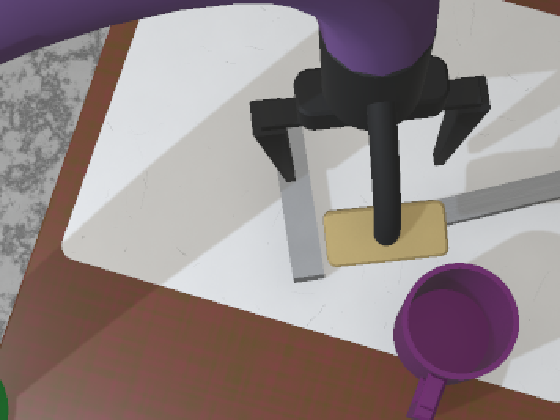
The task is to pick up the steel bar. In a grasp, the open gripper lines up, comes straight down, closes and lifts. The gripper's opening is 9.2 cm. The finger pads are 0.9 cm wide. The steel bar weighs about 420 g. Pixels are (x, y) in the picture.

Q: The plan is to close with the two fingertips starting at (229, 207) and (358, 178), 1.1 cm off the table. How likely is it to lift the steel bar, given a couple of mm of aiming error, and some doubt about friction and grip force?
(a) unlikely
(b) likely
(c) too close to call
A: b
